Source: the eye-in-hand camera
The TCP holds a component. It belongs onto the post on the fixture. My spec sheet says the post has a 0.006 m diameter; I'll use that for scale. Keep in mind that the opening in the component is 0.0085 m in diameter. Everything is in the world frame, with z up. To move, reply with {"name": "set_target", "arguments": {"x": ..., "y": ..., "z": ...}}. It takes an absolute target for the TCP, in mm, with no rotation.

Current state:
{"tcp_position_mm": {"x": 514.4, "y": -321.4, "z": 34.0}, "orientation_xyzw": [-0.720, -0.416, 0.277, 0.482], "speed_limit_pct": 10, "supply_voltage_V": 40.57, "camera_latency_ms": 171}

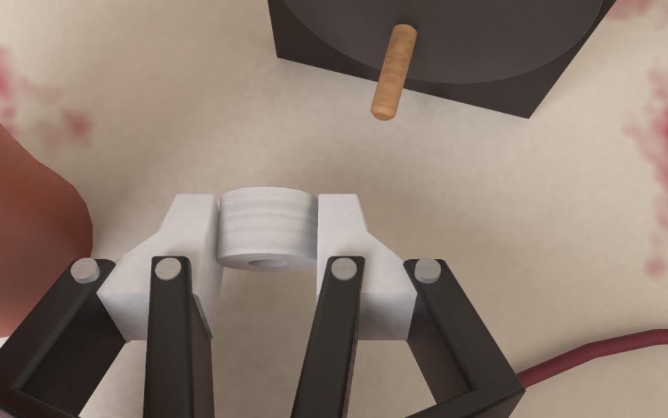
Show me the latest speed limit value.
10%
